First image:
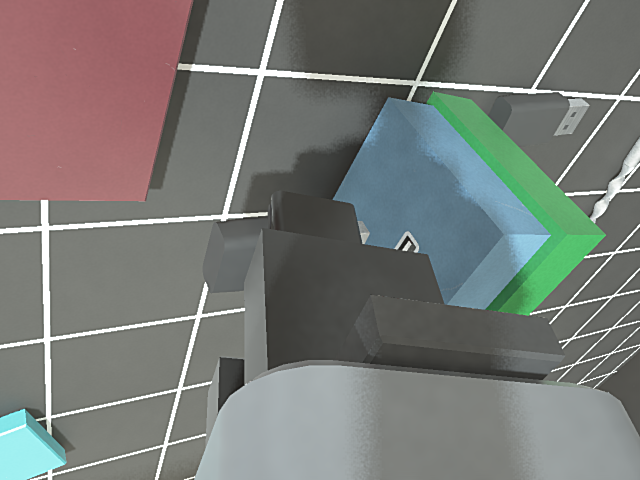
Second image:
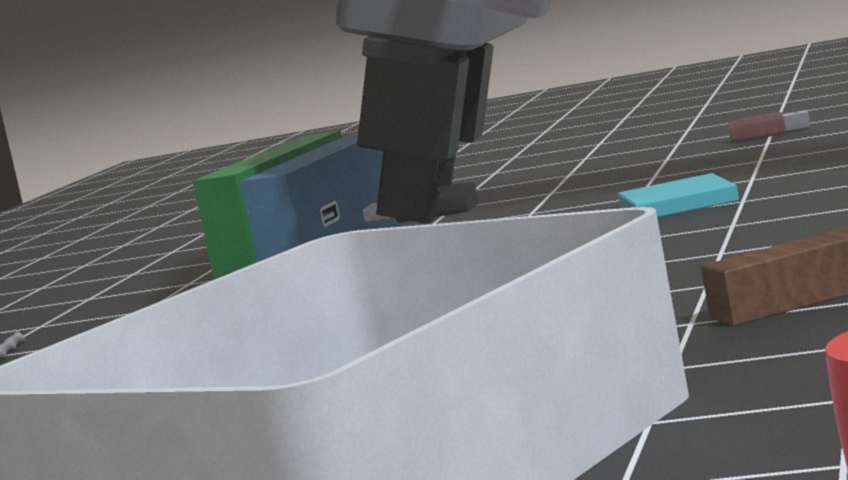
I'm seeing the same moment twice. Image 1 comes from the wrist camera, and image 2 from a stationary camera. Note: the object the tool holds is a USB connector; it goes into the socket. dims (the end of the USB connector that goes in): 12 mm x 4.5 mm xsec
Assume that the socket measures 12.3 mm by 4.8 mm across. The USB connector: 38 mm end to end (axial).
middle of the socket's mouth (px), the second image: (330, 213)
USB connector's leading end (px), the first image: (358, 243)
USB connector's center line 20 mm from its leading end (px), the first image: (286, 251)

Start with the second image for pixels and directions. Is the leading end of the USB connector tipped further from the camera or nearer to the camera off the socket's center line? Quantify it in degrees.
6° nearer
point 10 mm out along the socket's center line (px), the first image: (372, 257)
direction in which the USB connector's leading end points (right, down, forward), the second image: [-0.95, 0.15, 0.28]
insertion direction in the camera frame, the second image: [-0.91, 0.12, 0.39]
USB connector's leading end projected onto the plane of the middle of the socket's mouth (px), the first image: (407, 243)
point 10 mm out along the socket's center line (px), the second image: (355, 210)
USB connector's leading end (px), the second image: (367, 212)
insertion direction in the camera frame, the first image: [0.82, 0.00, 0.57]

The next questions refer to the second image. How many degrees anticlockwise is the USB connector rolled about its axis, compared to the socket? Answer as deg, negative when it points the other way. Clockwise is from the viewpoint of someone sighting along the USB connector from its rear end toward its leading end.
0
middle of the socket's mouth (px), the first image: (400, 257)

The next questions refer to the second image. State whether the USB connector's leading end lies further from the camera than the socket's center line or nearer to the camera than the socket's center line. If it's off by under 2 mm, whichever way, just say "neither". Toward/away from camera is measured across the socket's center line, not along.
nearer

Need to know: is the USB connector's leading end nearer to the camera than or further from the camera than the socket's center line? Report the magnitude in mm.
4.2 mm nearer
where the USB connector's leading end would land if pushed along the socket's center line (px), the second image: (325, 218)

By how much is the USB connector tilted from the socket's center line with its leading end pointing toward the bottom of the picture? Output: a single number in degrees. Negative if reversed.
+1

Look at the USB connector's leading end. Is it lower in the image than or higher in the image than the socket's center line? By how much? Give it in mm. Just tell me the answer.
1.6 mm lower
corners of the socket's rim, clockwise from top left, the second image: (321, 210), (335, 203), (338, 216), (324, 223)
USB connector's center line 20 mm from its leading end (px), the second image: (422, 204)
